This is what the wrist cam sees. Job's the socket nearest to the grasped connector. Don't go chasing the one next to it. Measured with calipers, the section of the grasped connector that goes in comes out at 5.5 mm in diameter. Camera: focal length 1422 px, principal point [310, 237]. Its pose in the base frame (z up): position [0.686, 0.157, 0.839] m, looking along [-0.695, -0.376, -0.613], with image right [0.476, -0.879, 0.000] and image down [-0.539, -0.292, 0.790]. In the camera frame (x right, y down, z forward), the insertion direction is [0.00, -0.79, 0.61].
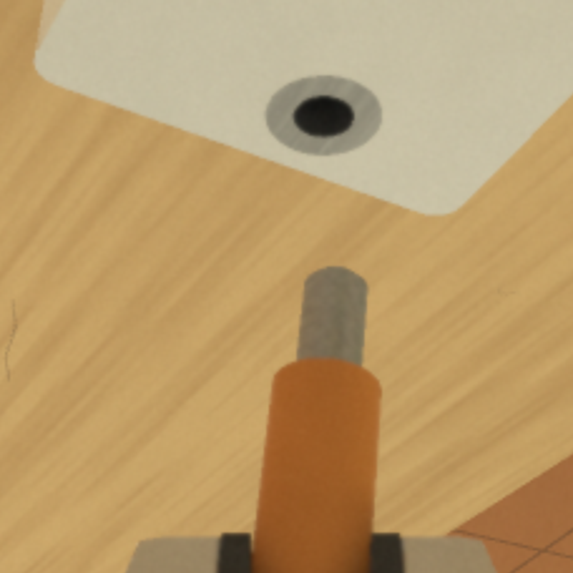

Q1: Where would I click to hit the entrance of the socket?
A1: [323, 116]

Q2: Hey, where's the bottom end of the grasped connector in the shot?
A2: [336, 279]

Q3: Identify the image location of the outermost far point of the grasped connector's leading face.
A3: [336, 292]

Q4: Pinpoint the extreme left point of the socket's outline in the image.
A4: [293, 117]

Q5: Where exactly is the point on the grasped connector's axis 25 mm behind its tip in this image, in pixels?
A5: [312, 546]

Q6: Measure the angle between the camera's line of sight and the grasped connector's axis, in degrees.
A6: 53.7°

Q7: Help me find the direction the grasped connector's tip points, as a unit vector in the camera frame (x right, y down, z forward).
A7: [0.08, -0.78, 0.61]

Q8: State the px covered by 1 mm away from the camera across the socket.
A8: 6.9

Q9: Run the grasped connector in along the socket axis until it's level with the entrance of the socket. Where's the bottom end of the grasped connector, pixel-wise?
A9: [334, 88]

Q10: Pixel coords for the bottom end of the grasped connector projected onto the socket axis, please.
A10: [325, 305]

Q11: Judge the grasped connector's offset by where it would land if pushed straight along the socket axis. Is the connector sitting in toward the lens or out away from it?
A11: in

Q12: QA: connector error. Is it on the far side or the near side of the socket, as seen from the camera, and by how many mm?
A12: Near side, 3.9 mm

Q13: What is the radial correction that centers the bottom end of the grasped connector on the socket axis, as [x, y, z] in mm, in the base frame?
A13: [-3.9, -1.0, 0.0]

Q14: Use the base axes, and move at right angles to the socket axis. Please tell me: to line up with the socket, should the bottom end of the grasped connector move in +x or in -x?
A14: -x

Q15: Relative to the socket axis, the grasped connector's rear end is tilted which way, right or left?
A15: Left

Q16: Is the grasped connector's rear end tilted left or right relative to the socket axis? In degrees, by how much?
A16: Left, 4.8°

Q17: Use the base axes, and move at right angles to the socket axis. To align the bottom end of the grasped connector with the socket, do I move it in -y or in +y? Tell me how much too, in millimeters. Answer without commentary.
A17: -y, 1.0 mm

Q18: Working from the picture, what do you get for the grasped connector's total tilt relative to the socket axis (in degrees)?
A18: 4.9°
